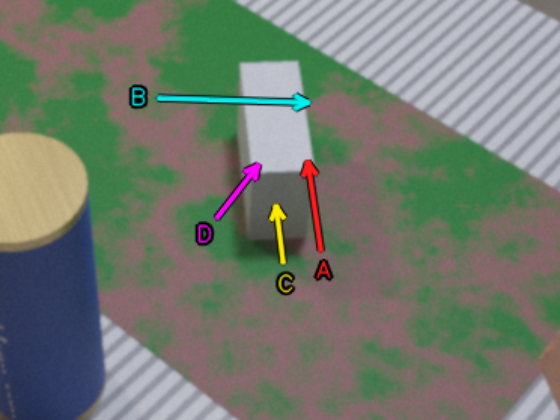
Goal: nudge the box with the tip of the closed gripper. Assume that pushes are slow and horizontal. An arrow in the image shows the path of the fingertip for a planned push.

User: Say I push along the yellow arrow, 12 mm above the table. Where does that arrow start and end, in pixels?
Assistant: From (283, 262) to (276, 206)

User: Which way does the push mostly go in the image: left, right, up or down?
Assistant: up

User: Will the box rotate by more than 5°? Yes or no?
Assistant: No
